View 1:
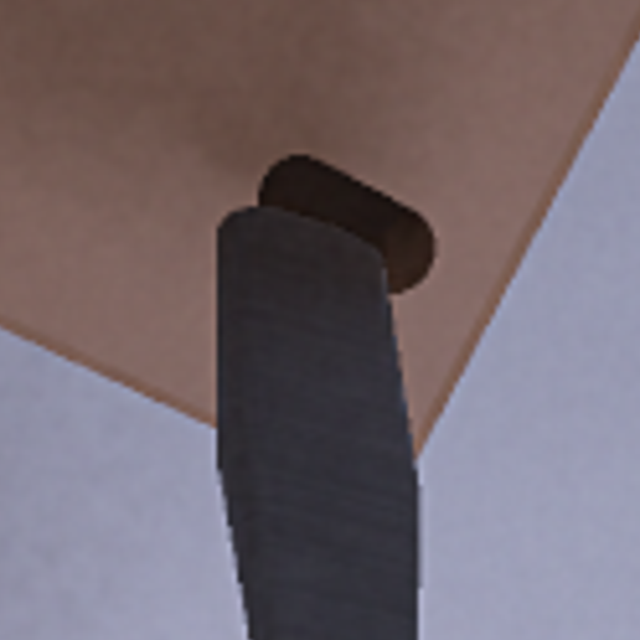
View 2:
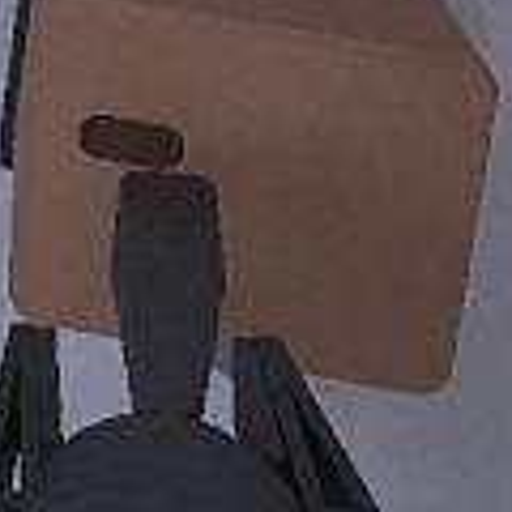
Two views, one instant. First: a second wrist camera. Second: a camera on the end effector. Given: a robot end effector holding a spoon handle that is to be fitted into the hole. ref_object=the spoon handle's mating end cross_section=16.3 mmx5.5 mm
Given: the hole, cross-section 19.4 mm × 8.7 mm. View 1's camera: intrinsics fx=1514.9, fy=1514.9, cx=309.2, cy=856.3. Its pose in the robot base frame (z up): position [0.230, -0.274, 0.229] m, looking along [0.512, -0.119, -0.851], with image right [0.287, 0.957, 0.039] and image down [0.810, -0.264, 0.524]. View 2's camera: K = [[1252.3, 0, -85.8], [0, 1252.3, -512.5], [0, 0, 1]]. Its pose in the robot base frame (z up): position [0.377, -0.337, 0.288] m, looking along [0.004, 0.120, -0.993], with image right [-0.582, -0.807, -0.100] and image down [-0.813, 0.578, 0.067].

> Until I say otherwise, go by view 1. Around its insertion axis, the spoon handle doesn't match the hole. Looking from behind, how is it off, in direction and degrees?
Counter-clockwise by 8.5°

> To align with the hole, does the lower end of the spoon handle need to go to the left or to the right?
Right

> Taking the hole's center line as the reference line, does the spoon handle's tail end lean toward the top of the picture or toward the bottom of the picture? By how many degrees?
Down, 16.7 degrees

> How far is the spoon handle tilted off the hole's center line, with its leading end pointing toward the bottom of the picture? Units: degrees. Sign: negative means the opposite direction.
-16.7

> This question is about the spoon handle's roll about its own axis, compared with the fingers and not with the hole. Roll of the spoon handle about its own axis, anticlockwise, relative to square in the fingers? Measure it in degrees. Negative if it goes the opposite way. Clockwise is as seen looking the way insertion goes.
0.4

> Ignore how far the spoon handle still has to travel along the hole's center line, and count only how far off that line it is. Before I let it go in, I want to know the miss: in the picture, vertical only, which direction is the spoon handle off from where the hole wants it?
Up

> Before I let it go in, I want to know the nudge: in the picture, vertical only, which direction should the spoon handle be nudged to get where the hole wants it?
Down
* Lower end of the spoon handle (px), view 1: [300, 233]
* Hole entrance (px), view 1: [347, 225]
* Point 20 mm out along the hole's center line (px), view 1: [360, 262]
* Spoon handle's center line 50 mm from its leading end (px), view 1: [326, 557]
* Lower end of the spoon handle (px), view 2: [167, 182]
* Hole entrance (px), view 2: [130, 142]
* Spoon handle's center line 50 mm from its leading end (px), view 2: [167, 303]
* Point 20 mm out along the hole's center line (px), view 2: [139, 212]
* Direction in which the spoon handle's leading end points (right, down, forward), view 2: [0.19, 0.21, 0.96]
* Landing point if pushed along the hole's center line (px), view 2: [160, 141]
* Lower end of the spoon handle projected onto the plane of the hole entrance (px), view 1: [296, 212]
